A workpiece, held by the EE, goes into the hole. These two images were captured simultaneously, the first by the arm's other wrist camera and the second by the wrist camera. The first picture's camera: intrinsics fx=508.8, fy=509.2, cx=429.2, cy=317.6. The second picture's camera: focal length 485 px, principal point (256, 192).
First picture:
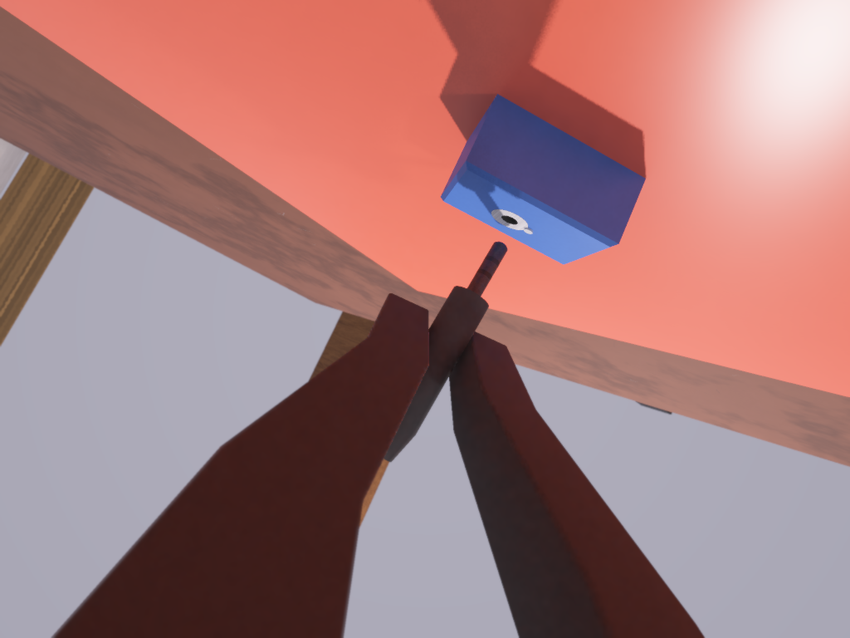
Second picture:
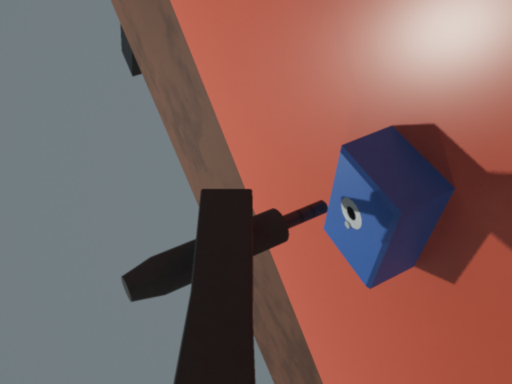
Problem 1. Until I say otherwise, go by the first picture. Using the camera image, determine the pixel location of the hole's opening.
(509, 219)
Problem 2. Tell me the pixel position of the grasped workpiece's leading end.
(501, 244)
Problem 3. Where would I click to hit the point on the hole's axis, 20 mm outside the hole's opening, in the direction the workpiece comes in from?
(471, 305)
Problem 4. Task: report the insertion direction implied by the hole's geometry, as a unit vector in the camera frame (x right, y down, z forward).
[0.42, -0.90, 0.14]
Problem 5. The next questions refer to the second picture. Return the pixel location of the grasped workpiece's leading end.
(324, 205)
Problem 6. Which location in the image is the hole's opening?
(351, 213)
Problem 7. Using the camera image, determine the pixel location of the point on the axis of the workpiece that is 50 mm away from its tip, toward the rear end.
(135, 285)
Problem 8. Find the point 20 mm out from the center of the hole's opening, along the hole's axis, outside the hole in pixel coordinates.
(280, 245)
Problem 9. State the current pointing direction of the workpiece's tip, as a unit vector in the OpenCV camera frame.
[0.85, -0.32, 0.42]
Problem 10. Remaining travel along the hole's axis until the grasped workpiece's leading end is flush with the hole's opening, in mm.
3.5 mm
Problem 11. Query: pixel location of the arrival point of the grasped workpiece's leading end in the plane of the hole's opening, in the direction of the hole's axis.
(336, 200)
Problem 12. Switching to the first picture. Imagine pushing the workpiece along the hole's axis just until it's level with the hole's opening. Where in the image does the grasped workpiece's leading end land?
(508, 230)
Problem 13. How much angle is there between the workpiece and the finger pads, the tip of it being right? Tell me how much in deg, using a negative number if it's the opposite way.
8.2
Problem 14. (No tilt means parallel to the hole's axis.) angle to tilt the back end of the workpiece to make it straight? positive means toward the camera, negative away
-4.5°
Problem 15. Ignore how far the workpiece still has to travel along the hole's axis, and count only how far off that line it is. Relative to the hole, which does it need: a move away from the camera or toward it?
toward
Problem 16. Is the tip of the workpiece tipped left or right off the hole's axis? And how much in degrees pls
right, 5.6°
